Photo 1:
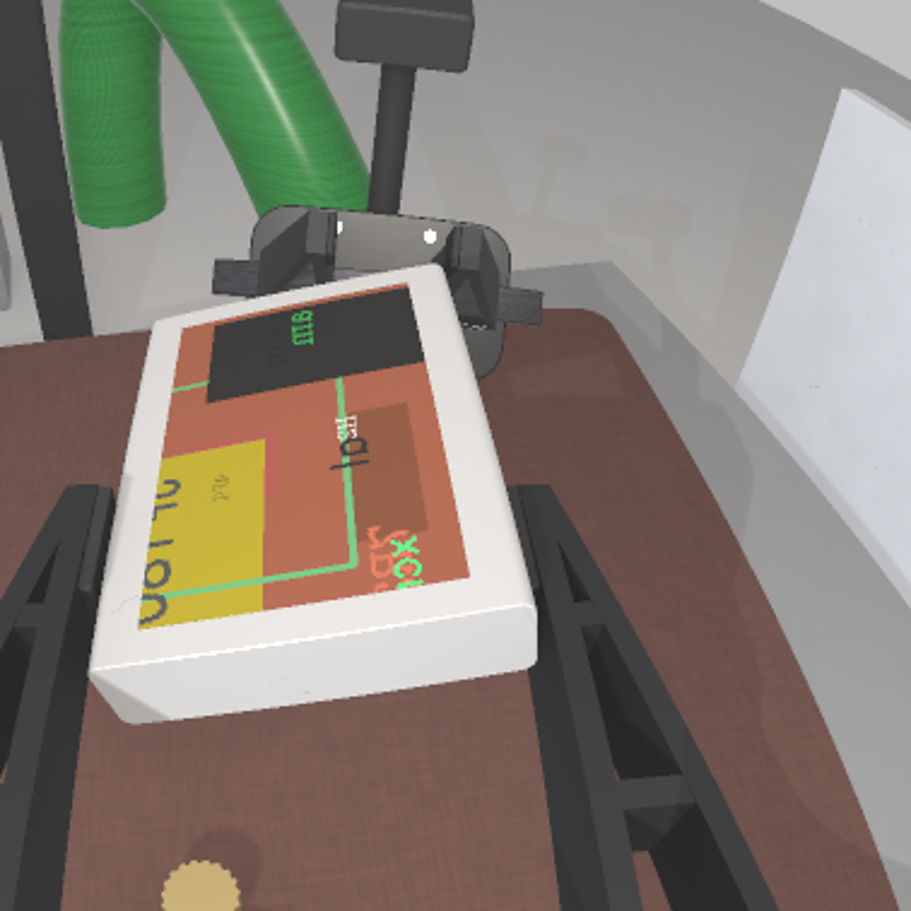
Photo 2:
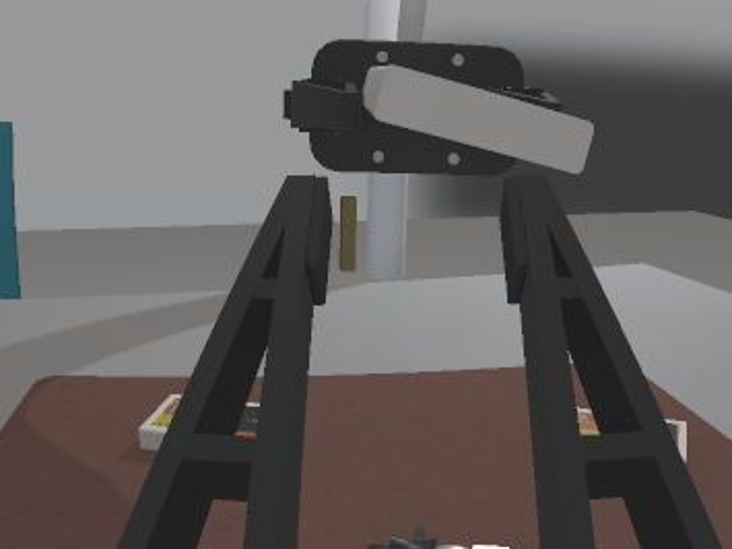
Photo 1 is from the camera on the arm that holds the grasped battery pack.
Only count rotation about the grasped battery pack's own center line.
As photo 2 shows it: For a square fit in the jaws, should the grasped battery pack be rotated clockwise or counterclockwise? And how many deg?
13 deg counterclockwise
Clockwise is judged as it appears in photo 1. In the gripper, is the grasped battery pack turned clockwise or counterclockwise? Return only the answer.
Counterclockwise
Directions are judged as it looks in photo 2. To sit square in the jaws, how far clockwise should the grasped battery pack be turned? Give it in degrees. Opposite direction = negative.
-13
